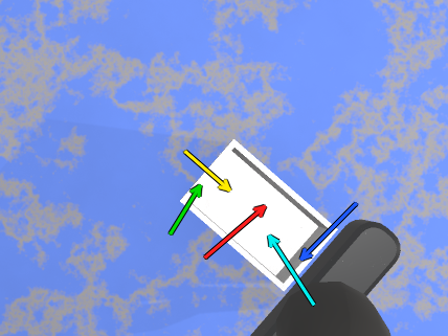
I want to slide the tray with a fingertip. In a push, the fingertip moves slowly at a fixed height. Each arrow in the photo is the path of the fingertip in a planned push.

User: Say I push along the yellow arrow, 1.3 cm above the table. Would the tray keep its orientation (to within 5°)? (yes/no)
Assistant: yes
